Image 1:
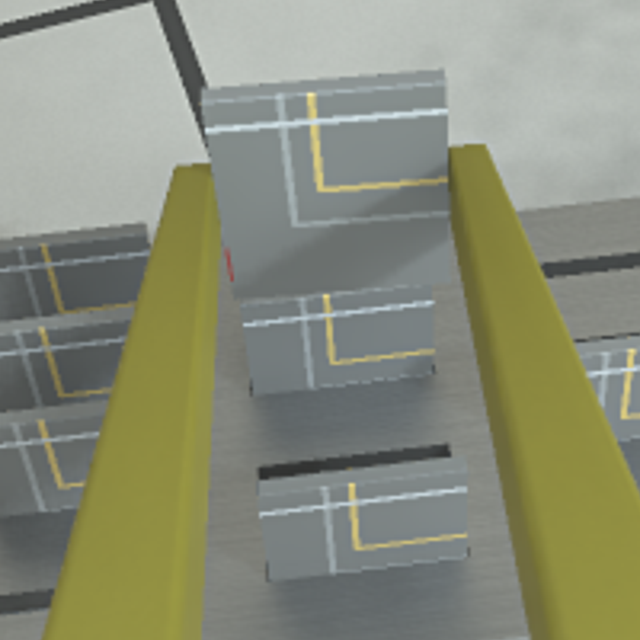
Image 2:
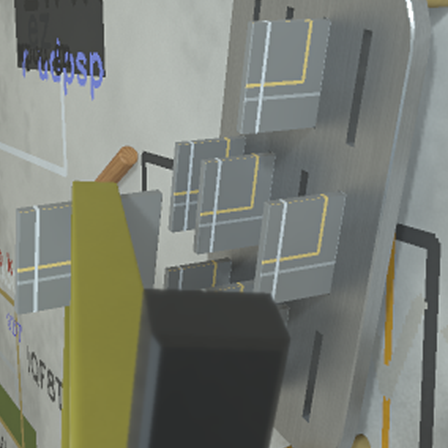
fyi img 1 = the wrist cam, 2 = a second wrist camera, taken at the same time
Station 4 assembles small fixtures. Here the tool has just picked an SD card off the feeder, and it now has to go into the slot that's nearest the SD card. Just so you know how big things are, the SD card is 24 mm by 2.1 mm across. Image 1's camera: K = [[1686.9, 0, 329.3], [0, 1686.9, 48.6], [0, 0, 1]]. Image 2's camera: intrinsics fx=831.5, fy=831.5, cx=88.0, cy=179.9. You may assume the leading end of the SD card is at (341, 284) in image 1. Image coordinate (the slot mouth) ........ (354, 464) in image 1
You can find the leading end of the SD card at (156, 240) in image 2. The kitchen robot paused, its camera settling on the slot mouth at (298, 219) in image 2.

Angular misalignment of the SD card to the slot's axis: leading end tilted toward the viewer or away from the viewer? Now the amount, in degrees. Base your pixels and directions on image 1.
0°
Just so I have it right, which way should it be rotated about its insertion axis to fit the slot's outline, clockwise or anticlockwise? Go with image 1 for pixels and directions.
Anticlockwise
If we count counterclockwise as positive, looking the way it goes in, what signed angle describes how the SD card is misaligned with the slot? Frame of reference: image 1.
-3°
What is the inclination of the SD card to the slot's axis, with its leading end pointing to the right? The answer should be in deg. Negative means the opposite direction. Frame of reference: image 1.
1
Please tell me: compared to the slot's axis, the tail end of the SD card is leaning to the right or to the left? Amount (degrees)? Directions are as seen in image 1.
1° left
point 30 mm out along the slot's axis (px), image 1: (343, 323)
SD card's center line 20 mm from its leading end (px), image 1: (330, 166)
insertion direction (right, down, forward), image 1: [0.05, 0.71, 0.70]
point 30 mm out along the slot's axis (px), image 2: (185, 236)
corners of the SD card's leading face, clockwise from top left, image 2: (158, 189), (163, 193), (154, 290), (149, 285)
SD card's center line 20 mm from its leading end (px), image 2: (71, 254)
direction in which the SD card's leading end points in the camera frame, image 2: [0.92, -0.12, 0.36]
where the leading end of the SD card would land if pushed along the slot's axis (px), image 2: (298, 219)
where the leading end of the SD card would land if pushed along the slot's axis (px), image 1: (355, 465)
